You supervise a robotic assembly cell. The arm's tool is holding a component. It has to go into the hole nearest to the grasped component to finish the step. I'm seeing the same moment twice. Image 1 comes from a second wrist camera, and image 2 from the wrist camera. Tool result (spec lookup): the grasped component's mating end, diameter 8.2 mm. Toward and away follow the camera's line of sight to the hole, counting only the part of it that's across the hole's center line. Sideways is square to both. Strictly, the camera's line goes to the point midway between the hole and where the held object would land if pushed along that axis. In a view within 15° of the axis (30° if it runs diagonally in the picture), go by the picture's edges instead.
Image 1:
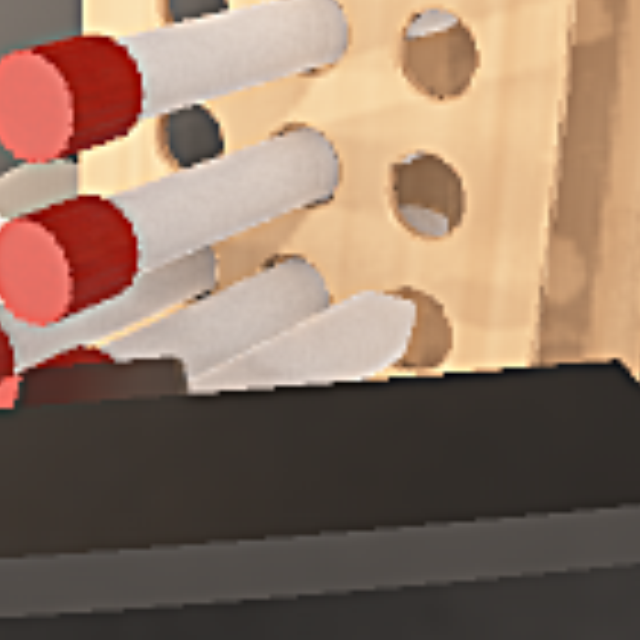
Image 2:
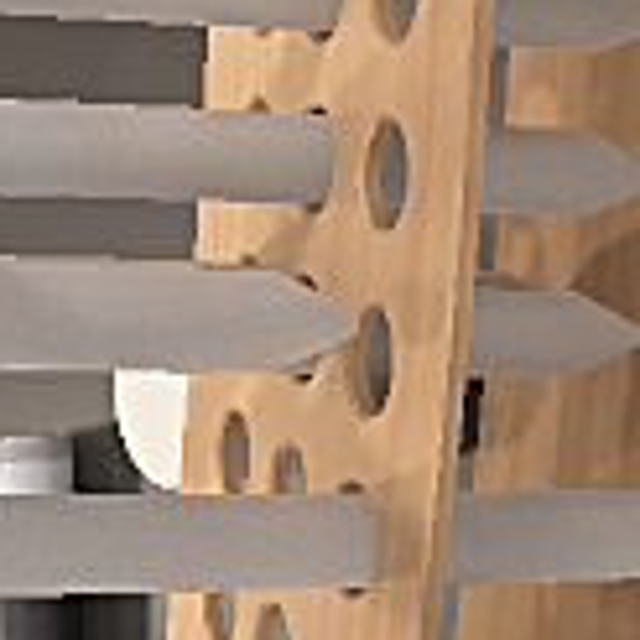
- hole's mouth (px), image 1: (411, 331)
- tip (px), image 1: (408, 309)
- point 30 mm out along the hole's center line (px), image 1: (258, 420)
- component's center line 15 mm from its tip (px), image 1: (336, 349)
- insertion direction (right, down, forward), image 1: [0.64, -0.30, 0.71]
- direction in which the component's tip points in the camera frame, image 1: [0.64, -0.30, 0.71]
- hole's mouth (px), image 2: (367, 360)
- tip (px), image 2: (355, 322)
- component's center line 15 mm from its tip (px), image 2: (186, 319)
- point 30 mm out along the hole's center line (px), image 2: (22, 356)
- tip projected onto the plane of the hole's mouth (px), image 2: (372, 323)
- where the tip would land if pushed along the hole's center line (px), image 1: (416, 305)
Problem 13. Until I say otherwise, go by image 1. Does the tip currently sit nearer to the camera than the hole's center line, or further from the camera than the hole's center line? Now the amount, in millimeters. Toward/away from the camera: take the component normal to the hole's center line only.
2.3 mm nearer
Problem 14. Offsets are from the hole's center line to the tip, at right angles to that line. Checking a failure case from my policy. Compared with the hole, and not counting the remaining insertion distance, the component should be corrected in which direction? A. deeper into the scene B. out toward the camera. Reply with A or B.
A
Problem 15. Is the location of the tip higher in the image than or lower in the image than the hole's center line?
higher
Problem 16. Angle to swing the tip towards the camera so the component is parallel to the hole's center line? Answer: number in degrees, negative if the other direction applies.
0.0
